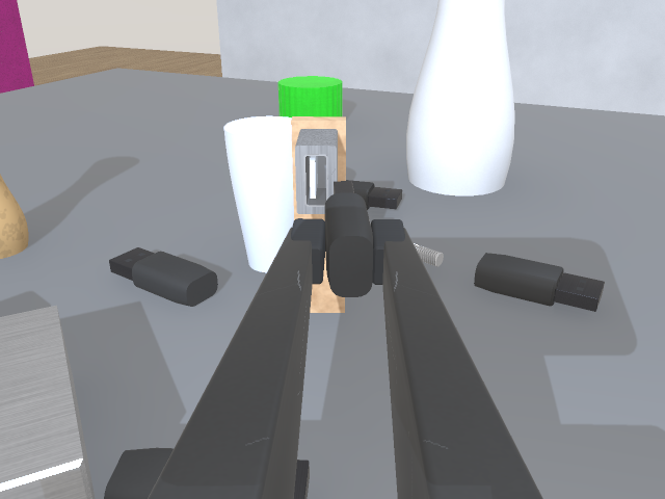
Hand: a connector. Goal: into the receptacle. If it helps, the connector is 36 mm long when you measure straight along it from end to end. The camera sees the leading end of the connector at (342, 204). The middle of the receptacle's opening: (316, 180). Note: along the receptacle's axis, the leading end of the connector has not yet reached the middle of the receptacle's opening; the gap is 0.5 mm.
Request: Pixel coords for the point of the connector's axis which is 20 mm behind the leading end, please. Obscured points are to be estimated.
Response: (346, 235)
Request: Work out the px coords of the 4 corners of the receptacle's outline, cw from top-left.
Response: (305, 155), (326, 155), (326, 205), (306, 204)
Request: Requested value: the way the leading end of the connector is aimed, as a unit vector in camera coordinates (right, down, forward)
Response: [-0.03, -0.40, 0.92]
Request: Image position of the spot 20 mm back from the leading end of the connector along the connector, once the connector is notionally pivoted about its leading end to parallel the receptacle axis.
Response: (341, 238)
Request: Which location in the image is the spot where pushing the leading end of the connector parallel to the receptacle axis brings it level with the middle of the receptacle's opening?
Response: (342, 203)
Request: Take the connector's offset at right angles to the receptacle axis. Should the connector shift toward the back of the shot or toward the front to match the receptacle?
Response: Toward the front
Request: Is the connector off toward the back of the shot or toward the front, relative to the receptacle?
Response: Toward the back
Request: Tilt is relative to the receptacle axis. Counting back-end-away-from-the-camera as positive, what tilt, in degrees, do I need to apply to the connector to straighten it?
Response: 2 degrees
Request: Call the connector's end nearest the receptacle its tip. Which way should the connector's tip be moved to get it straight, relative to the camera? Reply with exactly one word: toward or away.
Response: toward
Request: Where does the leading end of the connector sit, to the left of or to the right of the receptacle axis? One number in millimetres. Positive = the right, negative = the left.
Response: 7
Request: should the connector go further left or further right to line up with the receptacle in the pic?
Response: further left
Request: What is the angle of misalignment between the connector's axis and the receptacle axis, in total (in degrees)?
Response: 4
